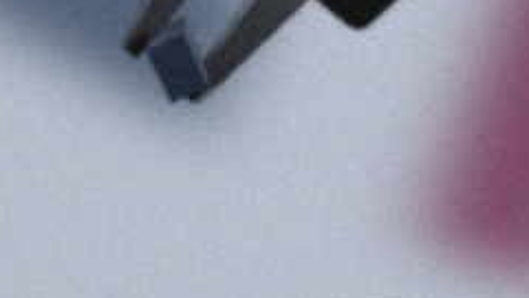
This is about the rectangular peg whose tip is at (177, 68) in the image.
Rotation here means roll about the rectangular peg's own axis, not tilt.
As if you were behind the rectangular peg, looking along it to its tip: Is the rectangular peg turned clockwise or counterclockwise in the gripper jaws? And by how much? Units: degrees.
counterclockwise, 26.0 deg
